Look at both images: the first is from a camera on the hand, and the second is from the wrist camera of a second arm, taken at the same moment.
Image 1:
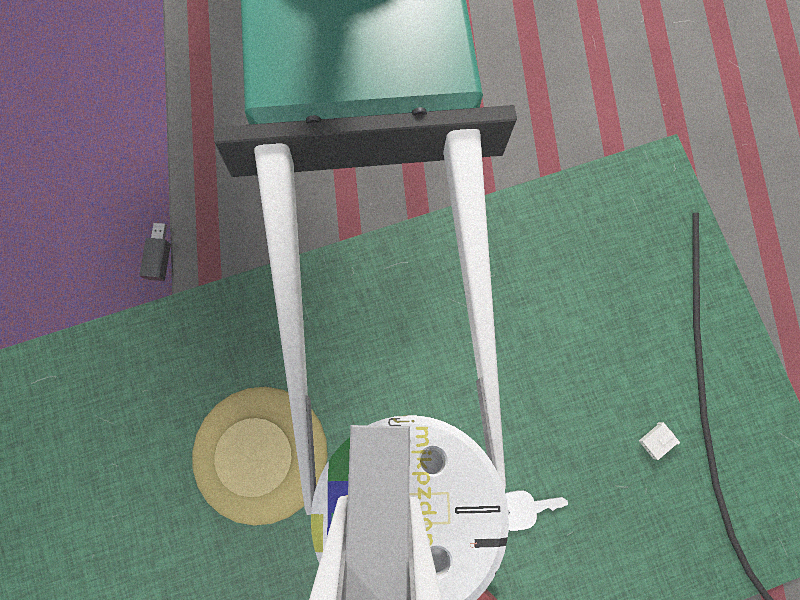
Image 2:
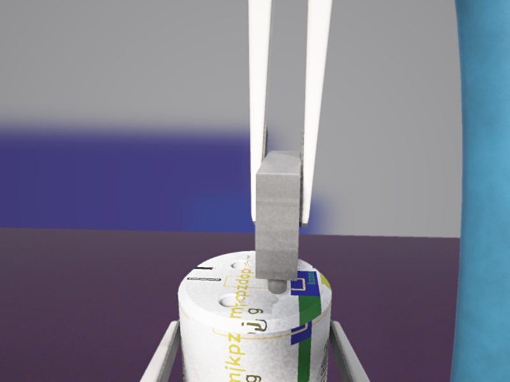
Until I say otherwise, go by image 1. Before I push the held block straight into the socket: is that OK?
No. Twist the held block 2 deg counterclockwise, as seen from its rear end. Move the held block 14.3 mm right and 1.8 mm up in the image. Then push it straight in.
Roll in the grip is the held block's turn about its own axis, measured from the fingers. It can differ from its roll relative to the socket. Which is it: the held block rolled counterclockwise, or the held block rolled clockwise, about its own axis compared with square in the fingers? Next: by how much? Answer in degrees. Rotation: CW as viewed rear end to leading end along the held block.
0 deg
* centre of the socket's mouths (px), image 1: (435, 510)
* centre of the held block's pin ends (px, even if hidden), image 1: (378, 518)
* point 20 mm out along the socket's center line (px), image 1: (443, 515)
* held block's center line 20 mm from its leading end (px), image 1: (378, 525)
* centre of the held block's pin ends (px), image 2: (279, 271)
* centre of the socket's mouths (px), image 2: (236, 280)
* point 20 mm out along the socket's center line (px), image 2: (235, 223)
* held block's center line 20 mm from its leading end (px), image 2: (280, 214)
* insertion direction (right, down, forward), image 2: [0.00, 0.97, 0.26]
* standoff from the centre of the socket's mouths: 3.2 mm
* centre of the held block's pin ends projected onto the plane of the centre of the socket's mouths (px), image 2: (279, 280)
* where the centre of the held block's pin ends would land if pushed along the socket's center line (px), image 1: (378, 518)
